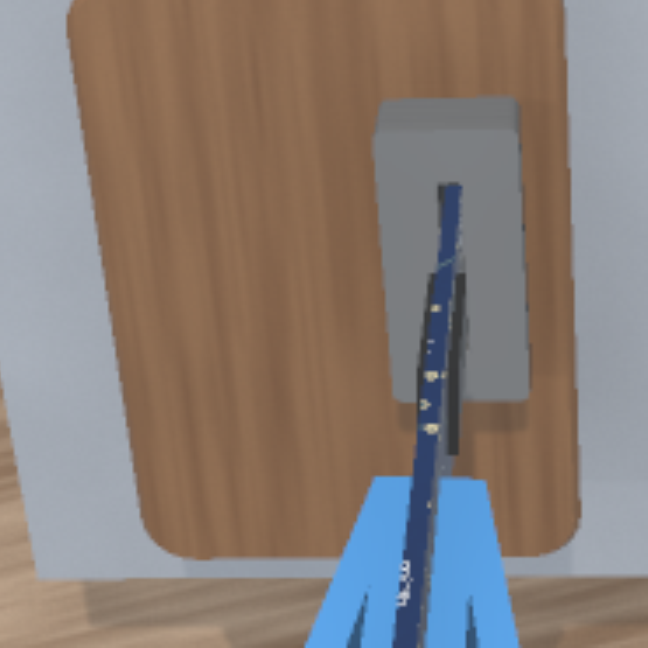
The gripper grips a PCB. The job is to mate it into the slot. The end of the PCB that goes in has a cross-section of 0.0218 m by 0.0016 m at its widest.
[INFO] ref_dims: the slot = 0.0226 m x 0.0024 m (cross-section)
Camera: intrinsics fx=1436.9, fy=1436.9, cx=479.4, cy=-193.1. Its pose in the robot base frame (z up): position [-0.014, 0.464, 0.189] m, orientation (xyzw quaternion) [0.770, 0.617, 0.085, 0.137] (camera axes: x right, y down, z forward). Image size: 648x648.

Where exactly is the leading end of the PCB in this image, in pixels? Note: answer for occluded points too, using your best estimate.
[453, 278]

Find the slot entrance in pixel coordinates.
[453, 270]

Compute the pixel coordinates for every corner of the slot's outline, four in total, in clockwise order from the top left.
[437, 184], [458, 184], [468, 353], [448, 353]

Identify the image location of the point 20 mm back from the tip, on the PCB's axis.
[441, 407]

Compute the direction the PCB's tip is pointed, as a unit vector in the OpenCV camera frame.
[0.04, -0.28, 0.96]

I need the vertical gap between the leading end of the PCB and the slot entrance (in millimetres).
11.5

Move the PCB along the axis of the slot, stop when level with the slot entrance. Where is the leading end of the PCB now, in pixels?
[459, 214]

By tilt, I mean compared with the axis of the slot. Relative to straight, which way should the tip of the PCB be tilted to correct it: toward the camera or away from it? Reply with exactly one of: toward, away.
toward

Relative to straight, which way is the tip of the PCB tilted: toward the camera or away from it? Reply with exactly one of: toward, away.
away

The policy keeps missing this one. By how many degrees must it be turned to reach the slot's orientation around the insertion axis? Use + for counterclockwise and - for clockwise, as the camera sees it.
3°

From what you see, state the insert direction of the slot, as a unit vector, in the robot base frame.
[0.00, 0.00, -1.00]

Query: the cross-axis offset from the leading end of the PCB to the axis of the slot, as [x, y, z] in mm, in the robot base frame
[7.2, -2.4, 0.0]

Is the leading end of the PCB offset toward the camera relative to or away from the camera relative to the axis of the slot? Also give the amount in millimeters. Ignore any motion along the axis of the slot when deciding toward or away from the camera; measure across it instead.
7.5 mm toward

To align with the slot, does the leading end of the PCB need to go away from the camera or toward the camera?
Away

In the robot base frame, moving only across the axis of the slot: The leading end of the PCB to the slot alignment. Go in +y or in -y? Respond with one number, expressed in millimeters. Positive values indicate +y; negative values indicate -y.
-2.4
